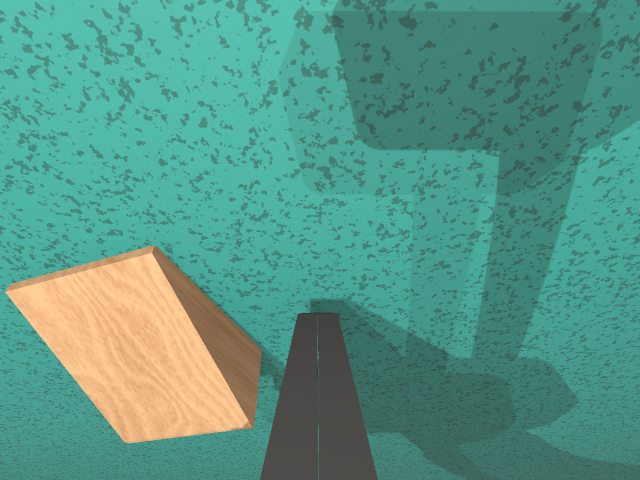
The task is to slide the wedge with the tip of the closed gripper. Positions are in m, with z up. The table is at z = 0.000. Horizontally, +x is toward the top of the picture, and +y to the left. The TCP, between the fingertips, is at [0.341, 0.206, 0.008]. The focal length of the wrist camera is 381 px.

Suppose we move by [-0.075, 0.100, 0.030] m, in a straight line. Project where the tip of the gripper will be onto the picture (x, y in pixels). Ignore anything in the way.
[80, 479]

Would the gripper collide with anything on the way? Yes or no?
Yes

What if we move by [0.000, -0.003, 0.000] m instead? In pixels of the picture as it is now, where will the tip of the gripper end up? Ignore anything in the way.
[326, 323]
